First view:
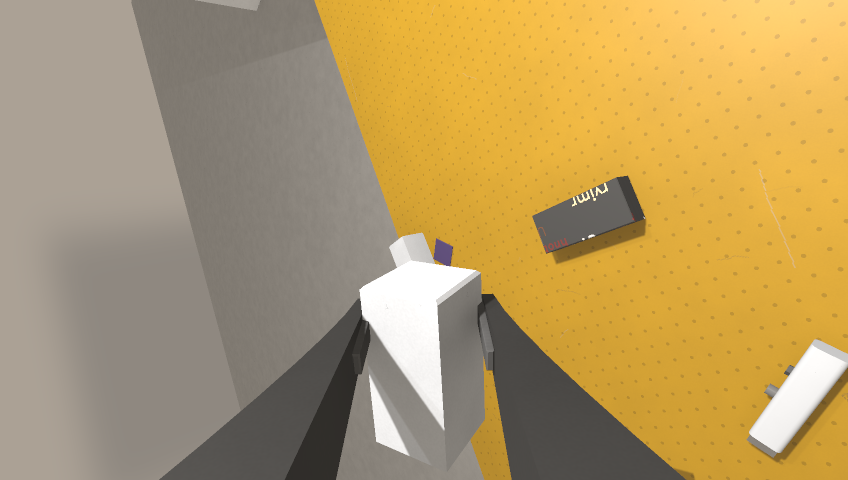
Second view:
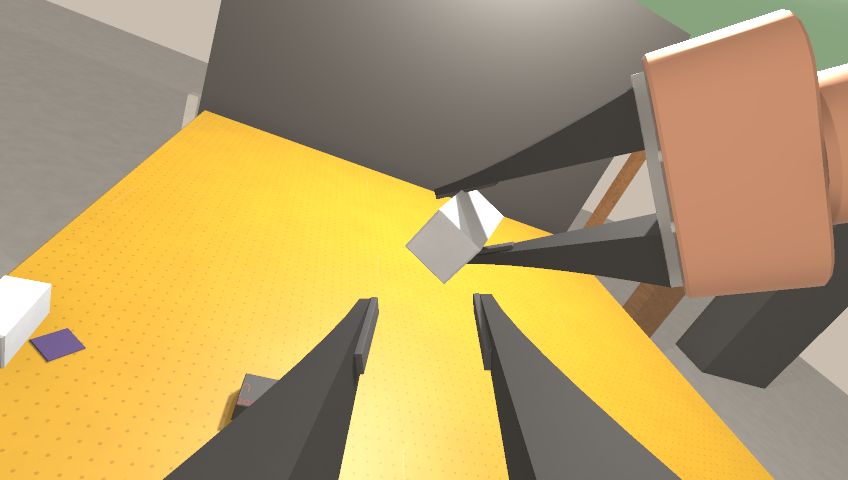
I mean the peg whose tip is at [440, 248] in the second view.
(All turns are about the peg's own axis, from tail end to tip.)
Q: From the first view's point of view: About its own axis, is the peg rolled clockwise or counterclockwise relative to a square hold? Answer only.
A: Clockwise
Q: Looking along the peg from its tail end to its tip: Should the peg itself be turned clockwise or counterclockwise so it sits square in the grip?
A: Counterclockwise
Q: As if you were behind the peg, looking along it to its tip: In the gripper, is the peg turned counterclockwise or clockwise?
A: Clockwise
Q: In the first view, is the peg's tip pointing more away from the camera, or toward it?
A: Away
